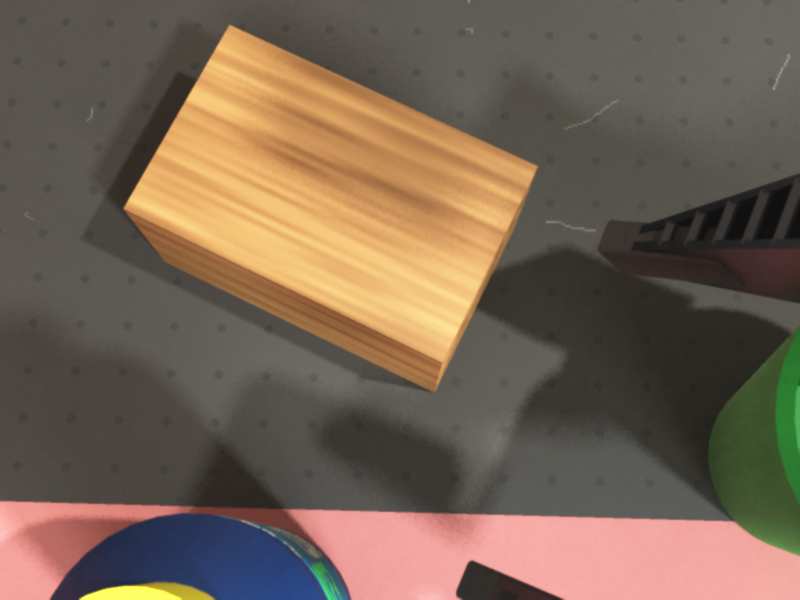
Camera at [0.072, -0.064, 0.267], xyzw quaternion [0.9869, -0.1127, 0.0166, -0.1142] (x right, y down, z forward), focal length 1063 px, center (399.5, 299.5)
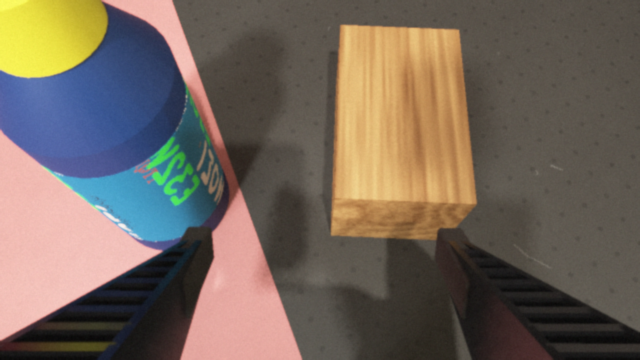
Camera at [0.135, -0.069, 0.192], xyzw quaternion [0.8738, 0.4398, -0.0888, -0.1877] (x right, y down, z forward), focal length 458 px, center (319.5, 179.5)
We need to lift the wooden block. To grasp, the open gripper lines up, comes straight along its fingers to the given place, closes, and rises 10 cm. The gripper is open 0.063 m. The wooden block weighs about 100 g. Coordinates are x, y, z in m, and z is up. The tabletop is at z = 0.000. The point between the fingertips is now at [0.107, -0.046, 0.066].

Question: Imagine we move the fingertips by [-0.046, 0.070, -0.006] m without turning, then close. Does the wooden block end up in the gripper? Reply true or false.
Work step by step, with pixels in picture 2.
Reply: Open fingertips: [316, 37] and [487, 39]
Their height above the table: 0.060 m
Way in: clear.
Between the pads: nothing. They close 0.019 m to the side of it.
Answer: false

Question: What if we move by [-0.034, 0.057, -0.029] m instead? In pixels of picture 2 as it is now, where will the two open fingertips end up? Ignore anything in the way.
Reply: [307, 112] and [465, 113]
